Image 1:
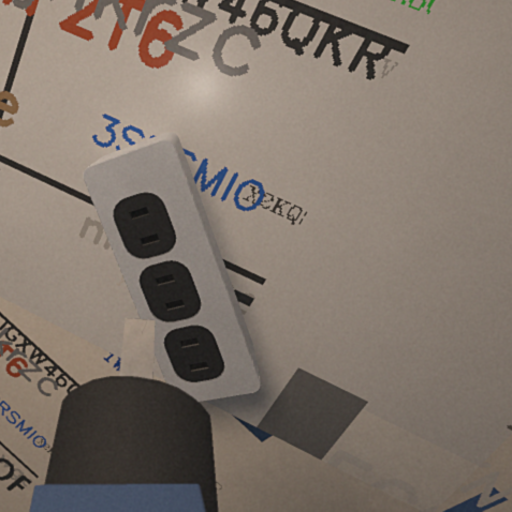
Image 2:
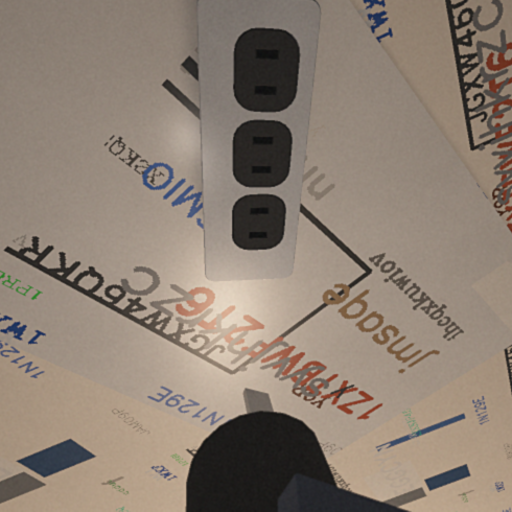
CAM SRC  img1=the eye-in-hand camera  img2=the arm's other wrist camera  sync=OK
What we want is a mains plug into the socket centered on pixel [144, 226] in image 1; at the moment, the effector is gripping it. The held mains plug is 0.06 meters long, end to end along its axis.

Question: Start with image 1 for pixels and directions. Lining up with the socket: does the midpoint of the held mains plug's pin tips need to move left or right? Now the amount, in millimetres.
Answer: Left, 9.2 mm
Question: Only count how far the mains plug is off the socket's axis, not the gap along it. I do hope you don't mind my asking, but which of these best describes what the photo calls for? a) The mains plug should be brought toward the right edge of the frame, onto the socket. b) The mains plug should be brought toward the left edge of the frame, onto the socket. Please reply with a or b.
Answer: b
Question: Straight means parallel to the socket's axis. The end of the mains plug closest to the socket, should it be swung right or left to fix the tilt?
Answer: It should be swung right.
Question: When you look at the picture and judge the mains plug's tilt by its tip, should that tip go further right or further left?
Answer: The tip should go further right.
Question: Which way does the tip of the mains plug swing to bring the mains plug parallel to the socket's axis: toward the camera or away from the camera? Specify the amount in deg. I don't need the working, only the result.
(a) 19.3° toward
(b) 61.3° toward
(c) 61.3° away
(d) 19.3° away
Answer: d
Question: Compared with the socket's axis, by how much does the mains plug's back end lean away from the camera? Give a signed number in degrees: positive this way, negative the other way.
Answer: 19.3
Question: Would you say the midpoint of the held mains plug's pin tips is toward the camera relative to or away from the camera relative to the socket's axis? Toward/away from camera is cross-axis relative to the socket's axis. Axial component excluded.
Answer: Toward
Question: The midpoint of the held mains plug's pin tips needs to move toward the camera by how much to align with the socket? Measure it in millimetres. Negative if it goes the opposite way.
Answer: -7.2
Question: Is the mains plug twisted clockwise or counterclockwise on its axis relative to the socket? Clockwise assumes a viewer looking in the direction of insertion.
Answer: Clockwise
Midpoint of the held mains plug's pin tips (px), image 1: (140, 337)
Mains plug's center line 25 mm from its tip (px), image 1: (131, 463)
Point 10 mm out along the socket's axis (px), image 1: (141, 234)
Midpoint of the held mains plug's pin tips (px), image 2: (245, 415)
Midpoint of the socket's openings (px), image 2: (258, 223)
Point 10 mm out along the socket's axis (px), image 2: (261, 236)
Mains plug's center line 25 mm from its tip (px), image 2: (263, 505)
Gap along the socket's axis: 86.4 mm
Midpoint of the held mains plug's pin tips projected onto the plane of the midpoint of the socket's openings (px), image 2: (232, 223)
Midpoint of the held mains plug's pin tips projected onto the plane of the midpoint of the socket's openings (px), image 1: (169, 218)
